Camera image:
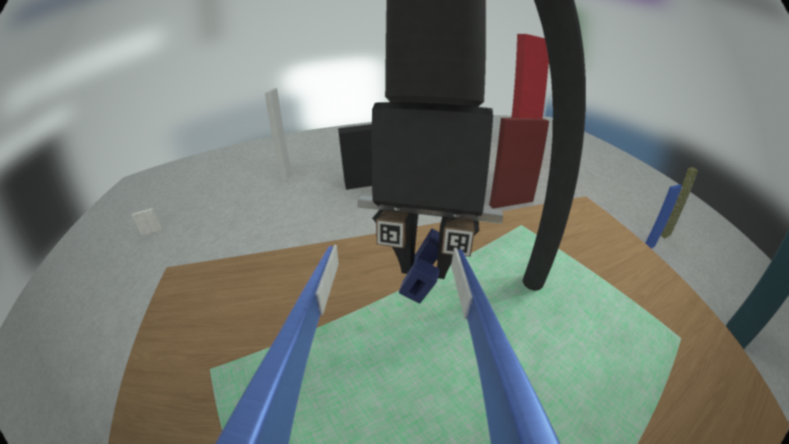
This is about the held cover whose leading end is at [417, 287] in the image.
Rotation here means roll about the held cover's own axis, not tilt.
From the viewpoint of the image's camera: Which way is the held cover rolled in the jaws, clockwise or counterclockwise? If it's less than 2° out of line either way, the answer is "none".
Clockwise

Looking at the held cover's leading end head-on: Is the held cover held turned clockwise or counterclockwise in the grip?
Clockwise
